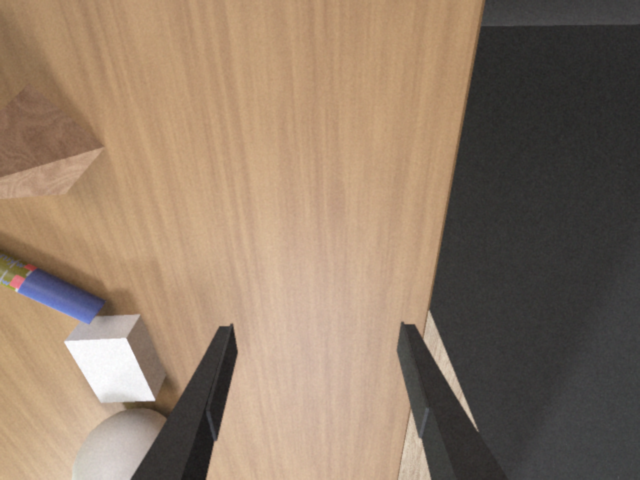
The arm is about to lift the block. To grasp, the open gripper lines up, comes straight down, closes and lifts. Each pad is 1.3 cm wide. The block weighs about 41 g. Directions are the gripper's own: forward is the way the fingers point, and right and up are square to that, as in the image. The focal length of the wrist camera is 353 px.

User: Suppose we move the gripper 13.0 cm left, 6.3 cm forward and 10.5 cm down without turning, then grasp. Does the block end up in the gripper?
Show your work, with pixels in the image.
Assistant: Open fingertips: (66, 384) and (150, 383)
Their height above the table: 2.8 cm
Way in: clear.
Between the pads: nothing. They close 0.7 cm short of it.
Answer: No.

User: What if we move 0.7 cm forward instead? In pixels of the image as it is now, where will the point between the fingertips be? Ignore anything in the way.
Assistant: (317, 322)

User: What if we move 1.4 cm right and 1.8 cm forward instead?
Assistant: (354, 300)

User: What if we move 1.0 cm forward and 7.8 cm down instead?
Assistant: (318, 443)

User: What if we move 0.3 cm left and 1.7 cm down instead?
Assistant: (310, 373)

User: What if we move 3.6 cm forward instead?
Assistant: (316, 271)

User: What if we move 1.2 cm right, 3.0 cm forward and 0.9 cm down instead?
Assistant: (346, 296)

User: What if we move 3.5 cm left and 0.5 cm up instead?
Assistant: (205, 326)
